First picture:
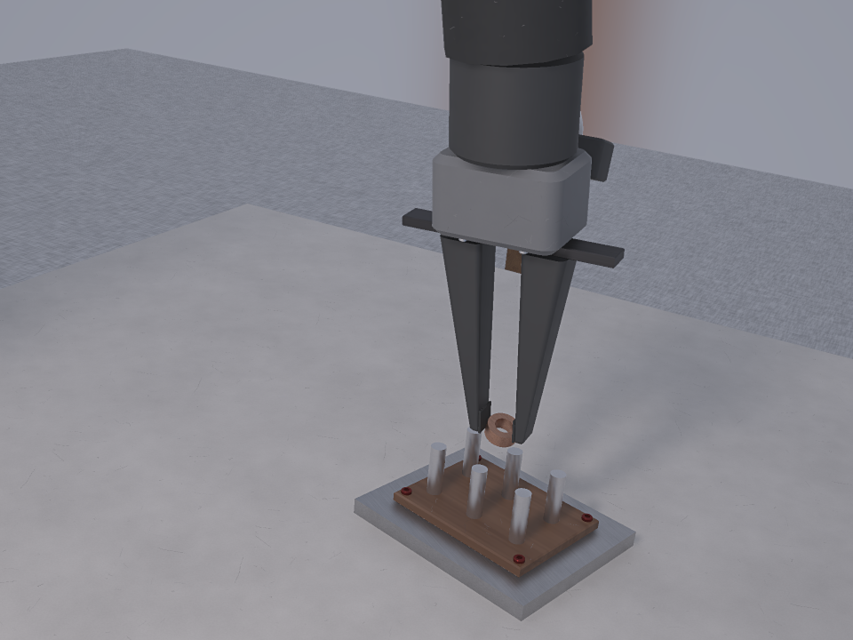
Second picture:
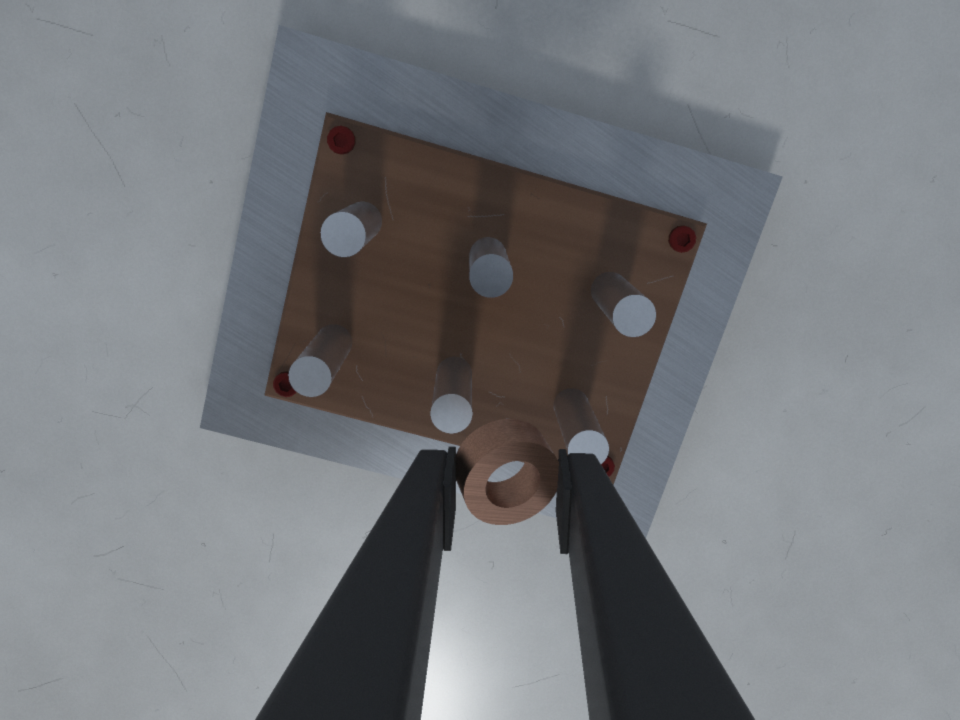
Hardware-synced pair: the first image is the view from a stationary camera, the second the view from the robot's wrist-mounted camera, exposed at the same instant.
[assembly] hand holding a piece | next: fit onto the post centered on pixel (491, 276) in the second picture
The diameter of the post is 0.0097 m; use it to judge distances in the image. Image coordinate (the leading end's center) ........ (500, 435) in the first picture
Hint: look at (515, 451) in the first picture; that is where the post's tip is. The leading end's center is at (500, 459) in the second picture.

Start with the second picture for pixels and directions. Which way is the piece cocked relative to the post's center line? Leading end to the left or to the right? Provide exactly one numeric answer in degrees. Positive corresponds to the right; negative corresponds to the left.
-15

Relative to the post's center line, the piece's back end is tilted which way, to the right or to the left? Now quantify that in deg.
Right, 15°

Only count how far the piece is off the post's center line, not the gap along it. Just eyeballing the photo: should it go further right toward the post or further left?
It should go further left.

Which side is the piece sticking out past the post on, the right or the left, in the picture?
right

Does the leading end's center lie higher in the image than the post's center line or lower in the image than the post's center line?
Lower

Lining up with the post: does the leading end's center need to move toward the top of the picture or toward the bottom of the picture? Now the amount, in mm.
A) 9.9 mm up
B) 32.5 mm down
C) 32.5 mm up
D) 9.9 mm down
C

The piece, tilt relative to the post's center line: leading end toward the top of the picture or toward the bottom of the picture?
Up
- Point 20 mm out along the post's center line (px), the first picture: (519, 422)
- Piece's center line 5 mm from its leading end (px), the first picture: (502, 429)
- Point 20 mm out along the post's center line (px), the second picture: (493, 292)
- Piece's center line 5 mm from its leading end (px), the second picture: (507, 474)
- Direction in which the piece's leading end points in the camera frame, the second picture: [-0.27, -0.46, 0.84]
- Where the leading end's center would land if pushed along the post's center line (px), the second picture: (495, 414)
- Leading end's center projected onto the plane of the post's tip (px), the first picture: (495, 474)
